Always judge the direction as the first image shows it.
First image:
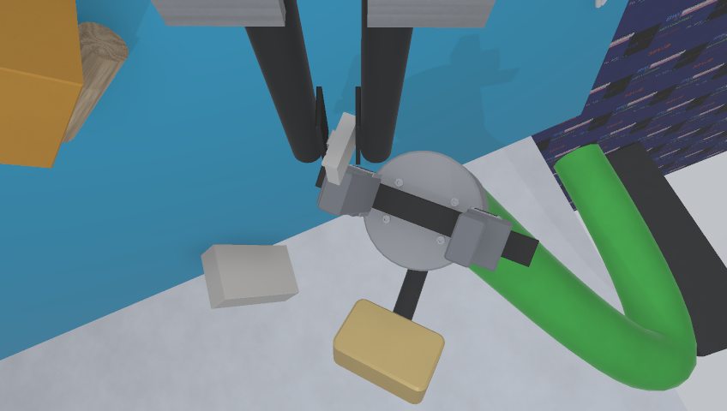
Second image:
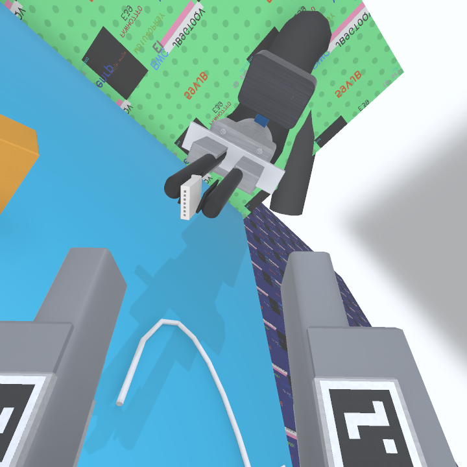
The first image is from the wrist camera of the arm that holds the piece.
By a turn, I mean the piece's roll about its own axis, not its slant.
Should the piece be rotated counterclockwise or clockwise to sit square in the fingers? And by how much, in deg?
Counterclockwise, 20.6°

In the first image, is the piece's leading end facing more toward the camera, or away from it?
Away
